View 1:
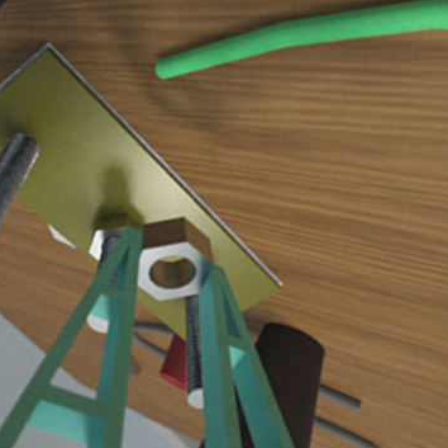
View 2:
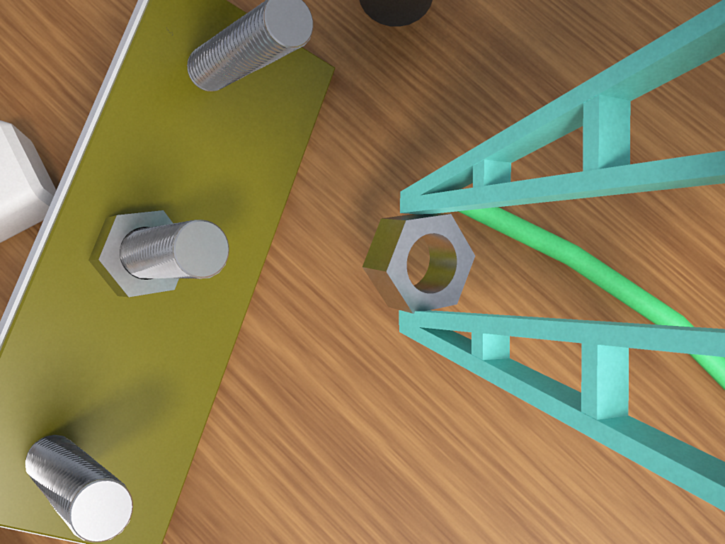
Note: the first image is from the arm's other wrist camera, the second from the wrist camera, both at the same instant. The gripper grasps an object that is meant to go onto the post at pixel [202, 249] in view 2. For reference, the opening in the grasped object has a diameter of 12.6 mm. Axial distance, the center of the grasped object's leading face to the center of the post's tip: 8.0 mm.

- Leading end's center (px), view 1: (170, 245)
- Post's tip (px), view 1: (104, 320)
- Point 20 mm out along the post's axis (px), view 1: (94, 373)
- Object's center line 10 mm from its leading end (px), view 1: (172, 272)
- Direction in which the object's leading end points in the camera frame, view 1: [-0.07, -0.55, 0.83]
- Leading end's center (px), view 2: (405, 259)
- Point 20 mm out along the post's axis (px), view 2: (243, 245)
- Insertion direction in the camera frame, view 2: [-0.53, 0.00, 0.85]
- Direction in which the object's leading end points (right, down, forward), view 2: [-0.49, -0.10, 0.87]
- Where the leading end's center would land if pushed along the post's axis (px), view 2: (385, 259)
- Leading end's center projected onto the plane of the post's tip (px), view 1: (170, 227)
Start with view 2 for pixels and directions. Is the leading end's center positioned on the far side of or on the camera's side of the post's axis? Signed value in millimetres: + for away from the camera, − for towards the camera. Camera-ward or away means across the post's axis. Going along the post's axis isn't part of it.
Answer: 43.2
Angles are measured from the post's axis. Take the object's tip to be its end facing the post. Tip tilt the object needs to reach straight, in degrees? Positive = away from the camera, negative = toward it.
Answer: -3°
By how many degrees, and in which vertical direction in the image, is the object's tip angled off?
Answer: 6° up
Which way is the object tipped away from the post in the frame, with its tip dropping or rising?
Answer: rising
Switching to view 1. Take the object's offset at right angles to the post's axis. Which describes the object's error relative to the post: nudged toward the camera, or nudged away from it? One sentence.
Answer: It's nudged toward the camera.
